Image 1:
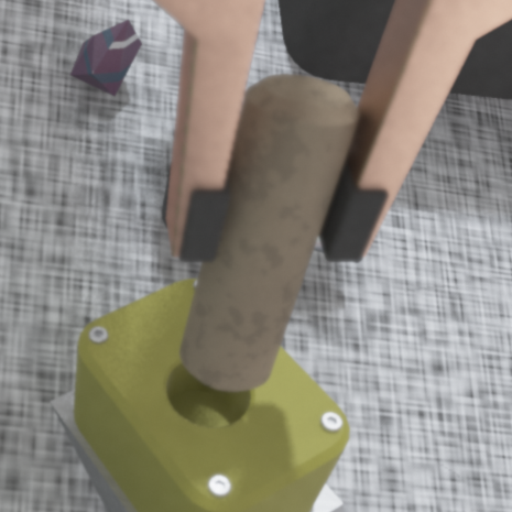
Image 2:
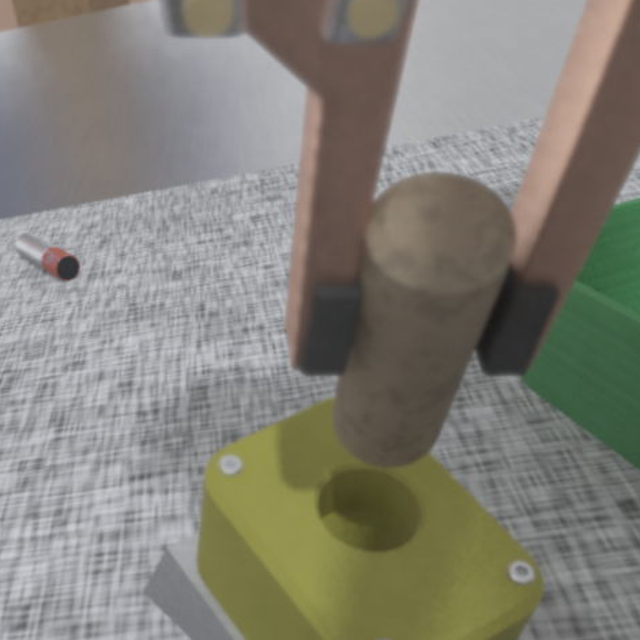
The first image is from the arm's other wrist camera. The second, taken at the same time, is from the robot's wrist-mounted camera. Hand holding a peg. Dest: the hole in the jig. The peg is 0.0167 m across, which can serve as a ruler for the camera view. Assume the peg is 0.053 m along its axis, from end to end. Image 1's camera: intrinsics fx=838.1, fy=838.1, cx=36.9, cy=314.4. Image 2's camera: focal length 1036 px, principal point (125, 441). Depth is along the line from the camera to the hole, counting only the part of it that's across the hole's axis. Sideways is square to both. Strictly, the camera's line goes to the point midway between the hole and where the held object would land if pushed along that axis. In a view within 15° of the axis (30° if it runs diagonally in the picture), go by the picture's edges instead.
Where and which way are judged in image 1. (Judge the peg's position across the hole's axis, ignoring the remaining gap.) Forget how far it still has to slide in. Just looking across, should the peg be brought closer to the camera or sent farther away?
farther away
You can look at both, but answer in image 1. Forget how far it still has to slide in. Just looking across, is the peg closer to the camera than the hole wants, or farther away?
closer
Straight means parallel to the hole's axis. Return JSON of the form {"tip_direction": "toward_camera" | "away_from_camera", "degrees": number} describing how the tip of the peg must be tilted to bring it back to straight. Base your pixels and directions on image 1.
{"tip_direction": "away_from_camera", "degrees": 15.9}
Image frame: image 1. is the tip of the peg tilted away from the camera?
no
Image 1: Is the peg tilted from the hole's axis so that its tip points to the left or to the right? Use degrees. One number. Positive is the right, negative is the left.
-0.5
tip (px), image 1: (222, 368)
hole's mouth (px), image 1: (208, 389)
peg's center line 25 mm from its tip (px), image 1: (257, 252)
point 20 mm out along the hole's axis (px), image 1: (226, 326)
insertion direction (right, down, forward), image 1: [0.00, 0.64, 0.77]
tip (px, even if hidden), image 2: (384, 424)
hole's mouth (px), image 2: (369, 506)
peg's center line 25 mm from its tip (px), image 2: (407, 345)
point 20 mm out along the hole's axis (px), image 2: (394, 428)
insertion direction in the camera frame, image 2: [0.00, 0.64, 0.77]
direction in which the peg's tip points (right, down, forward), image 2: [0.10, 0.42, 0.90]
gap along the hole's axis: 15 mm
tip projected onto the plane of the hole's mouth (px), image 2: (368, 480)
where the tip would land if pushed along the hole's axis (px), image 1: (209, 412)
